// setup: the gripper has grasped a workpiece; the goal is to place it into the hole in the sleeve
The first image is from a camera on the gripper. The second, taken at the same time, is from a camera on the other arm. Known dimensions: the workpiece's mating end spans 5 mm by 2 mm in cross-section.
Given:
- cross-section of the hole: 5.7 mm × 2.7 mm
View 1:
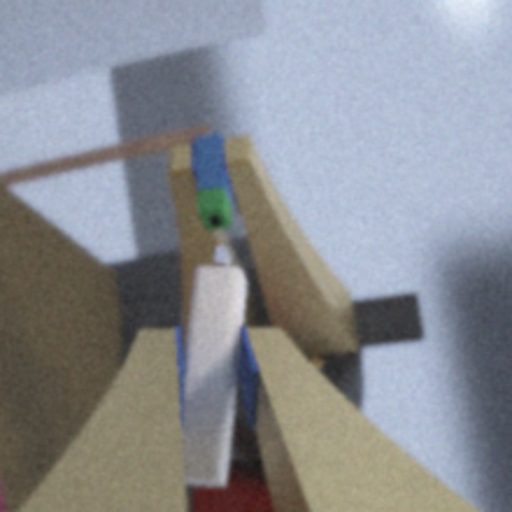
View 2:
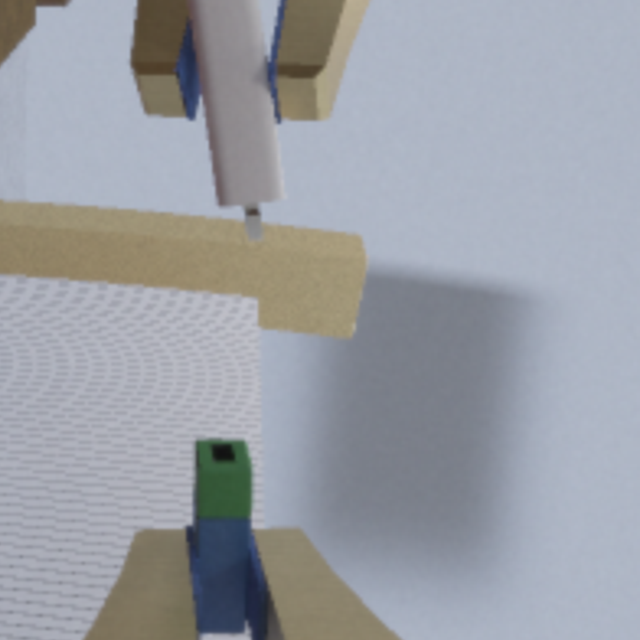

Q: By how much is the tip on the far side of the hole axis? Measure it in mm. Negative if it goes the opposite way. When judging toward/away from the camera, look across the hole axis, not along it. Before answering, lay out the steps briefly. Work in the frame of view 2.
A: View 2: tip at [255, 237], hole at [222, 453]
View 1: tip at [223, 252], hole at [215, 220]
Let g be the gap along the axis, d the offset away from view 2's camera, and s the offset to the right in view 2
s ≈ 3.6 mm
In view 2 it looks 30.8 mm out along the axis: 0.92 g + 0.39 d - 0.01 s = 30.8
In view 1 it looks 6.3 mm out along the axis: 0.86 g - 0.51 d - 0.04 s = 6.3
Solving: g = 22.7 mm, d = 25.6 mm
=> +25.6

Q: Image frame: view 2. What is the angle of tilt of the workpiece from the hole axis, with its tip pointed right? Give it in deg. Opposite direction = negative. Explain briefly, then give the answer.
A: Tip at [255, 237]
30 mm back along its center line: [226, 27]
If it were straight, that would be at [258, 26]
The difference has a component of 31.5 px left
At about 7.39 px/mm, that's 31.5 / 7.39 = 4.3 mm
Its rear end leans asin(4.3 / 30) = 8° that way, so its tip points right
=> +8

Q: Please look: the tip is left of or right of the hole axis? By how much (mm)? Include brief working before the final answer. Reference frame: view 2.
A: Tip at [255, 237], hole at [222, 453]
Gap along the axis ≈ 22.7 mm
Pushed straight in, it lands at [251, 387]
Its miss has a component of 26.6 px right
Scale that way ≈ 7.31 px/mm
Offset = 26.6 / 7.31 = 3.6 mm
=> Right, 3.6 mm
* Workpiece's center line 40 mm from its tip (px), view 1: [201, 449]
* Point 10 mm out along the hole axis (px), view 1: [216, 256]
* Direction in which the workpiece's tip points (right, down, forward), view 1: [0.13, -0.92, 0.37]
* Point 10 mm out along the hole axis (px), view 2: [224, 377]
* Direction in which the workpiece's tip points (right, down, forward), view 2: [0.15, 0.89, 0.43]
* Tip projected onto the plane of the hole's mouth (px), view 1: [218, 160]

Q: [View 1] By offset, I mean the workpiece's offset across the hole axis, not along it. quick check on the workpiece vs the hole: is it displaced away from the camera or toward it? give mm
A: toward the camera, 25.6 mm
